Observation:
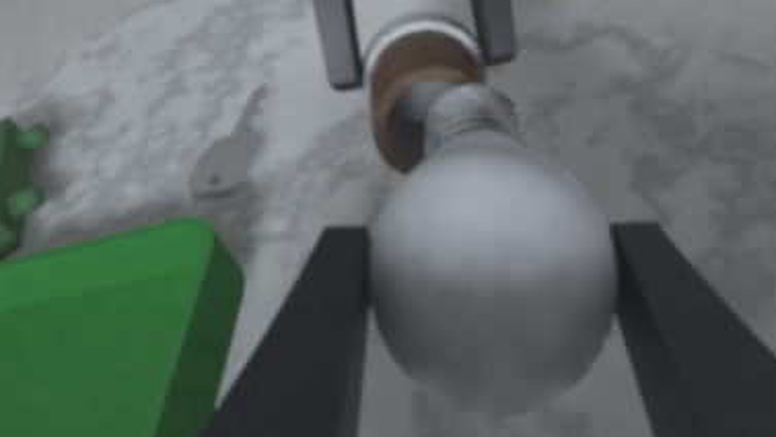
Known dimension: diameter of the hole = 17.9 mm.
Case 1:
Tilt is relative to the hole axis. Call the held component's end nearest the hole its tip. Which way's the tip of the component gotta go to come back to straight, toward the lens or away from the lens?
Toward
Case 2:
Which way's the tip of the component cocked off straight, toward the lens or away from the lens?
Away
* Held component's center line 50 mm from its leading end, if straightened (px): (545, 367)
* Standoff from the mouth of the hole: 5.5 mm
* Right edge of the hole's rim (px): (481, 113)
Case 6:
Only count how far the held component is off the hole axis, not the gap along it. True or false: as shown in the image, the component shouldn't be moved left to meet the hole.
False
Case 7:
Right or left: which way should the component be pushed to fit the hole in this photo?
It should be pushed to the left.
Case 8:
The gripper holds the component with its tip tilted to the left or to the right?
The tip is tilted to the right.
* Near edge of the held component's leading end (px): (463, 86)
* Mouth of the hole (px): (434, 125)
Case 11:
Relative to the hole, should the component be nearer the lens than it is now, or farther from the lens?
Farther
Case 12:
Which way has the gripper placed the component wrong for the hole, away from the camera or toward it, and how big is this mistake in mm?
Toward the camera, 1.3 mm.
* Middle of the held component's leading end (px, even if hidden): (472, 125)
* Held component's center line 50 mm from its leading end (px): (501, 359)
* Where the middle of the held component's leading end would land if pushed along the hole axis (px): (468, 110)
